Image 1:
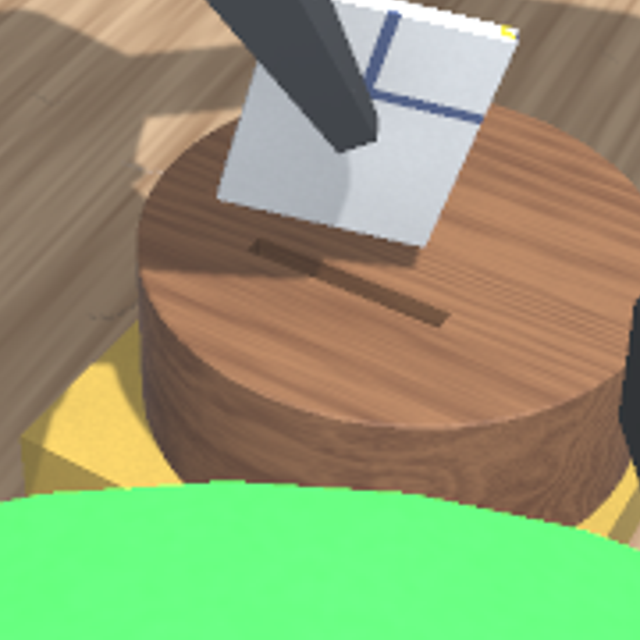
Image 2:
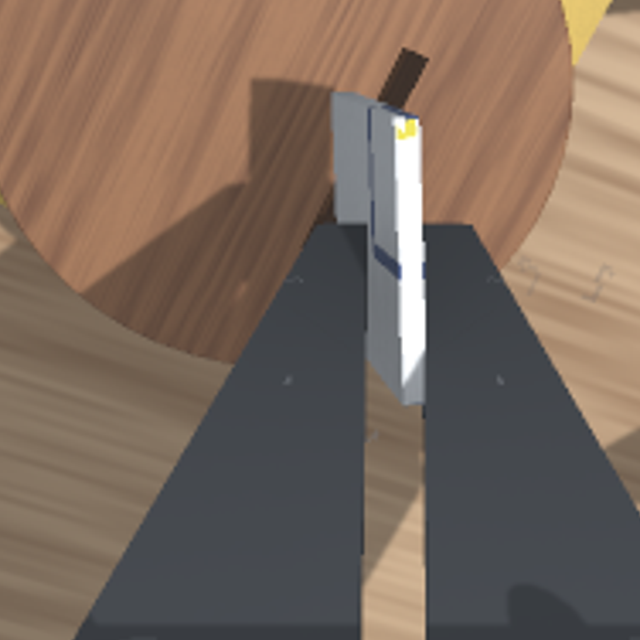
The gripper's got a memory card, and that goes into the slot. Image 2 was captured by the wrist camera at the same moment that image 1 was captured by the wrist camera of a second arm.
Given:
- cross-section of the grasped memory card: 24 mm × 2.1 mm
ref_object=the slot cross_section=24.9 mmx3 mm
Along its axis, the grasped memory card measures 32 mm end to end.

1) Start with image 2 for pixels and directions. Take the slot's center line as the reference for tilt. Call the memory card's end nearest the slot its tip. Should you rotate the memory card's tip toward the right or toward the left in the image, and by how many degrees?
Toward the right, 9°
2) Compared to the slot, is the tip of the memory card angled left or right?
Left.
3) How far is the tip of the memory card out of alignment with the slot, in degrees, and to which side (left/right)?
9 degrees, left
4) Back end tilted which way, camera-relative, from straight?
Toward the camera.
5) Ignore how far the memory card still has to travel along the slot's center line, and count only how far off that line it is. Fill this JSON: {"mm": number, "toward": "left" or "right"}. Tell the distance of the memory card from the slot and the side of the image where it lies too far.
{"mm": 2.3, "toward": "left"}
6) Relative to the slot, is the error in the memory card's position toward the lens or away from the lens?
Away from the lens
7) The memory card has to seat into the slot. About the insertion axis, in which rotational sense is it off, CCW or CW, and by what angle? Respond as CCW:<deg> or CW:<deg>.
CCW:27
